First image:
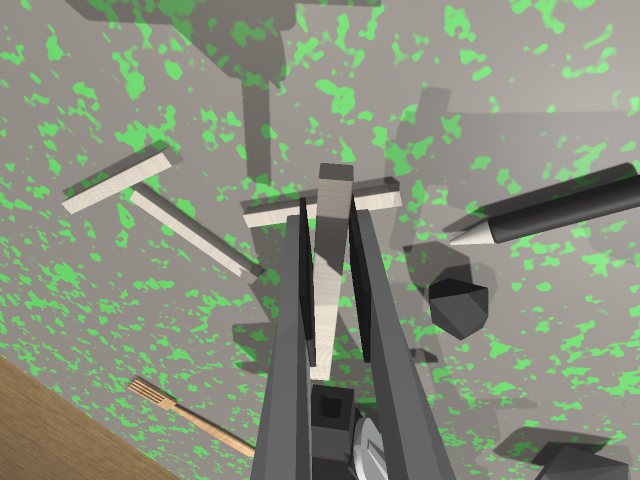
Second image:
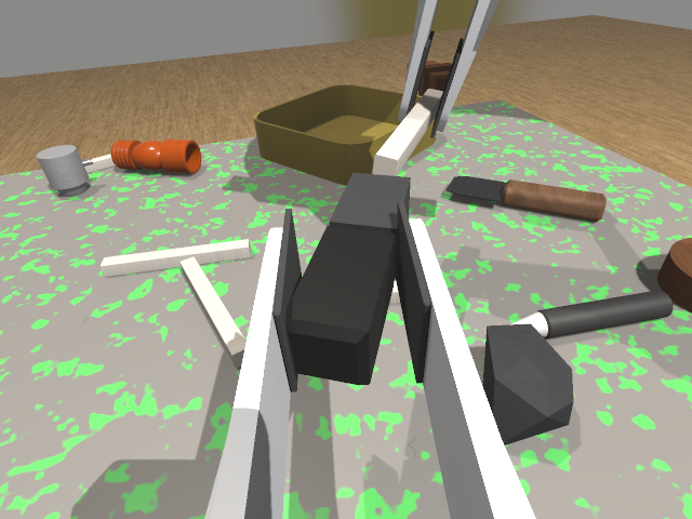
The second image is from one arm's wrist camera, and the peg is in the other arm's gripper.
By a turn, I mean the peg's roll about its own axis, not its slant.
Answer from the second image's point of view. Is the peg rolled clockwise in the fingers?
no

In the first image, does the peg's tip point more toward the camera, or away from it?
away

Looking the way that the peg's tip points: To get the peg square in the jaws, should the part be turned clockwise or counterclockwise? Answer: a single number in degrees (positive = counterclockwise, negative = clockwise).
5

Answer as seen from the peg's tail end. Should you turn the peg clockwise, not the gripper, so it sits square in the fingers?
no
